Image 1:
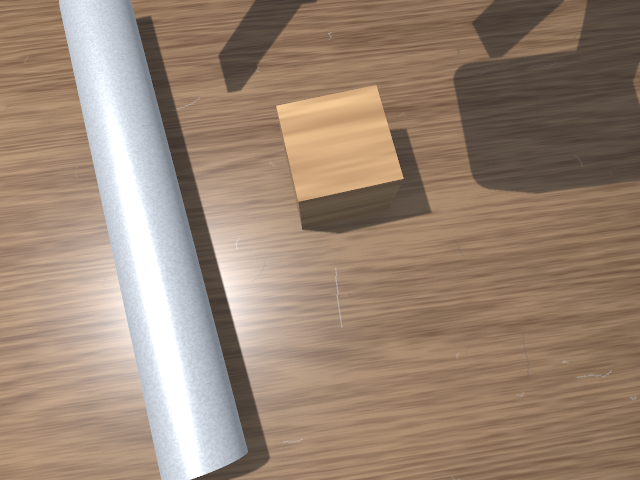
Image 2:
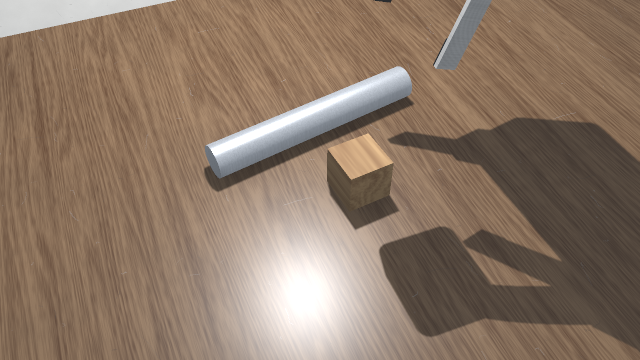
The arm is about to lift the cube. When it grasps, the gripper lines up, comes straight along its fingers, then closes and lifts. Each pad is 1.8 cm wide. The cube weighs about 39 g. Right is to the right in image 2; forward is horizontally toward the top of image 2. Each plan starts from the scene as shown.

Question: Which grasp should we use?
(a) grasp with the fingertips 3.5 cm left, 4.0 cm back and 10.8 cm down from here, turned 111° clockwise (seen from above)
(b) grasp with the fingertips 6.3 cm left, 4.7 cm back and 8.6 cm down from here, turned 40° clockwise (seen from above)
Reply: (a)

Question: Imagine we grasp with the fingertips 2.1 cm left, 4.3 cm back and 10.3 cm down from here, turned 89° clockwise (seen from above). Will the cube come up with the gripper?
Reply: Yes.

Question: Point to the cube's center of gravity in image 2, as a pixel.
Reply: [358, 172]
